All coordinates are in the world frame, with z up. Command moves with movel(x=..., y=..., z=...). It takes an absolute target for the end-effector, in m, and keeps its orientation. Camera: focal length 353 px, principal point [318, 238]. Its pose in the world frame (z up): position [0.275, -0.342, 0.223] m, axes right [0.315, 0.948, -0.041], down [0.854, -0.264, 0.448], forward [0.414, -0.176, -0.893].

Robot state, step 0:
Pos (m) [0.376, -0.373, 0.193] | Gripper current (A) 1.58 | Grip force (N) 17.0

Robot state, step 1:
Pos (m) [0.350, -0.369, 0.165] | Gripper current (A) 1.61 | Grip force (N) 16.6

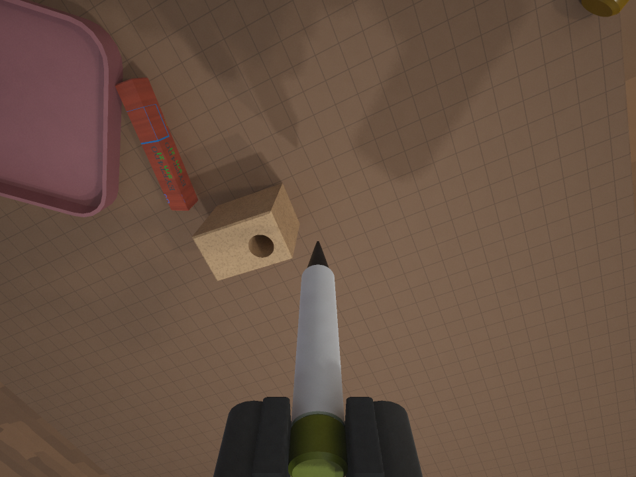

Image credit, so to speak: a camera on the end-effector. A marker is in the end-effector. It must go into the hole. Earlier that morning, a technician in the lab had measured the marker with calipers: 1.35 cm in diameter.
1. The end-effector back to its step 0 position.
movel(x=0.376, y=-0.373, z=0.193)

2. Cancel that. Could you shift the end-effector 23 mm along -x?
movel(x=0.327, y=-0.369, z=0.165)

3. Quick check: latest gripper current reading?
1.61 A
